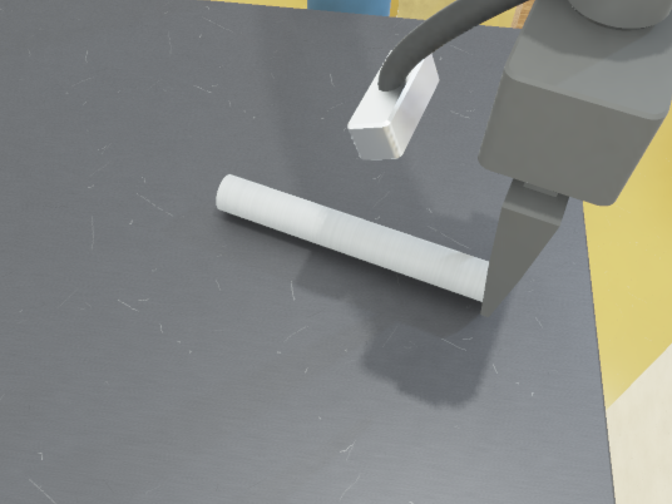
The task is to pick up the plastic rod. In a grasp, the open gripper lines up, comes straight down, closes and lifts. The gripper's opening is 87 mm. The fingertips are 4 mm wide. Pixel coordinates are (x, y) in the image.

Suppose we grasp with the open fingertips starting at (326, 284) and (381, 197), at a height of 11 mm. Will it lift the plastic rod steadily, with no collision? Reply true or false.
true
